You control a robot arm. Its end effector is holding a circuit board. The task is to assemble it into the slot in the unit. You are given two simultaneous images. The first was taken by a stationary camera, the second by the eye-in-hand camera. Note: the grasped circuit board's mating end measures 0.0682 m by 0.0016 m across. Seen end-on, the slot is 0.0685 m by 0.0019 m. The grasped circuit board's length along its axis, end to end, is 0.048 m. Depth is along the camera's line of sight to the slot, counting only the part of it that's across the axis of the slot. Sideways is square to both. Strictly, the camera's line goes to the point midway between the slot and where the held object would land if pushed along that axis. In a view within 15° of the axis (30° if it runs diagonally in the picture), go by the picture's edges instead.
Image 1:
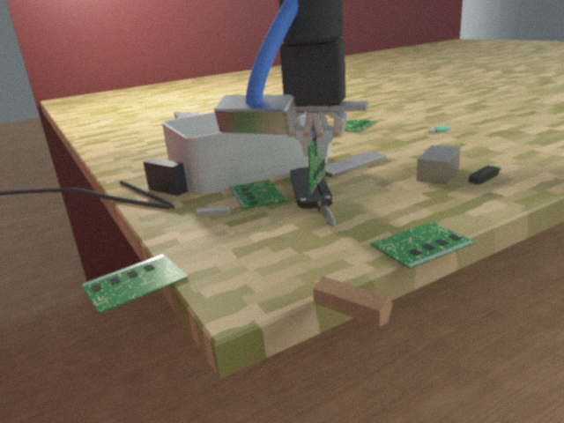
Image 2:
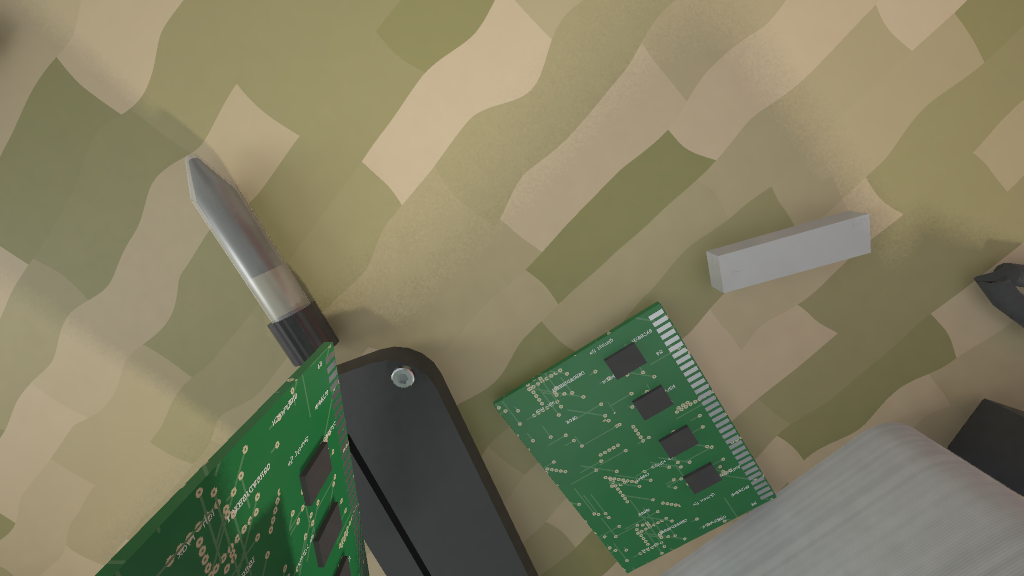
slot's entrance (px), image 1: [316, 183]
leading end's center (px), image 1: [317, 183]
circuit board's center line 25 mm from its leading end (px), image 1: [317, 160]
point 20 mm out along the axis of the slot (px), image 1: [316, 165]
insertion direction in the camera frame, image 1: [0.08, 0.91, 0.40]
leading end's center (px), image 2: [351, 482]
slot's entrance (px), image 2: [405, 538]
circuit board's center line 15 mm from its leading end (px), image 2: [321, 545]
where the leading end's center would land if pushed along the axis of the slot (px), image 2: [366, 451]
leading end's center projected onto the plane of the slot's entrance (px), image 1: [318, 193]

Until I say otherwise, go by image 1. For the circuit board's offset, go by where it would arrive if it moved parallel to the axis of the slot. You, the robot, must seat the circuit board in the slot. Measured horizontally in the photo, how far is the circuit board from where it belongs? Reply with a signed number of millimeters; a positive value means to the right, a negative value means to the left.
+0.8 mm

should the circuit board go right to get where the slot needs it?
no

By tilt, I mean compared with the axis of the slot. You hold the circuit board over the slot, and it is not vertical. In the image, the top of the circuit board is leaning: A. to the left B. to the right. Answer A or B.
B

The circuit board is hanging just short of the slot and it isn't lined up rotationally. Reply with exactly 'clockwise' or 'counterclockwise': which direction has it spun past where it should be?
clockwise

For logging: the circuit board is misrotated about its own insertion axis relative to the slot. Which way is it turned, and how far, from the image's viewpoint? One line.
clockwise 20.7 degrees

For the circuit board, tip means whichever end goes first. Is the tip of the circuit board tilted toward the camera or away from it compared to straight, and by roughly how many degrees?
Toward the camera, 1.8°

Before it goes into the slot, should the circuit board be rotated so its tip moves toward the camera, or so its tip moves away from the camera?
It should be rotated so its tip moves away from the camera.

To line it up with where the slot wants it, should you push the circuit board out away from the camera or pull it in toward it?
Push out

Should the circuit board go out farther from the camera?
Yes

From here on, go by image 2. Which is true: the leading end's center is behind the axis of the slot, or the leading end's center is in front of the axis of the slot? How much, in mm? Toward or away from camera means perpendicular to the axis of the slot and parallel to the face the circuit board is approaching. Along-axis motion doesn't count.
in front, 23.0 mm

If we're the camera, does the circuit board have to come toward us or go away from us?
away from us
